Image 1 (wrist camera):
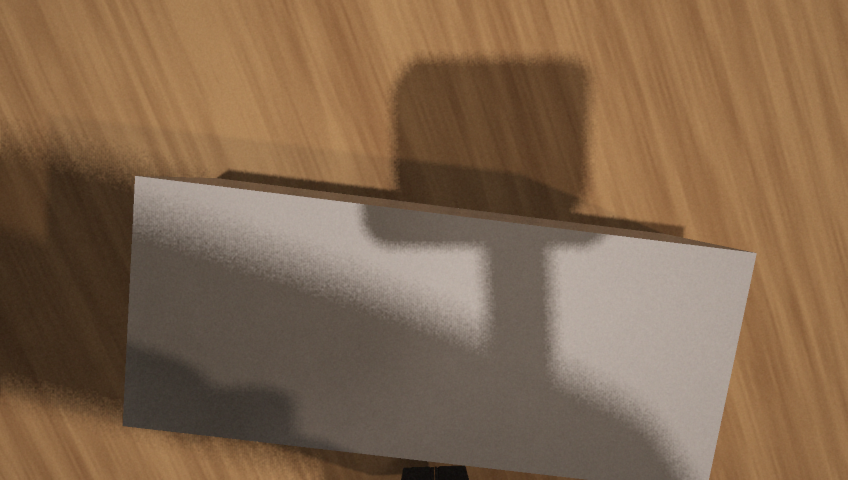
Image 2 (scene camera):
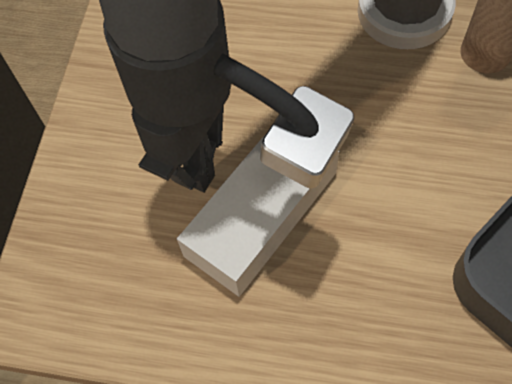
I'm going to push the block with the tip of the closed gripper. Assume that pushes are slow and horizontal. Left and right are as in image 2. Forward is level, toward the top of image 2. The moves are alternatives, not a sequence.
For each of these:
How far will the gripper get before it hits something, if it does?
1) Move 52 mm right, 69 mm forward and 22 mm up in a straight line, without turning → All the way
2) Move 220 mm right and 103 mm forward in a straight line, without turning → About 37 mm
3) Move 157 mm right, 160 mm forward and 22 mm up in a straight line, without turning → All the way
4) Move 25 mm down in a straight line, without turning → About 10 mm
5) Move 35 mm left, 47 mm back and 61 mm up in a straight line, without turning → All the way
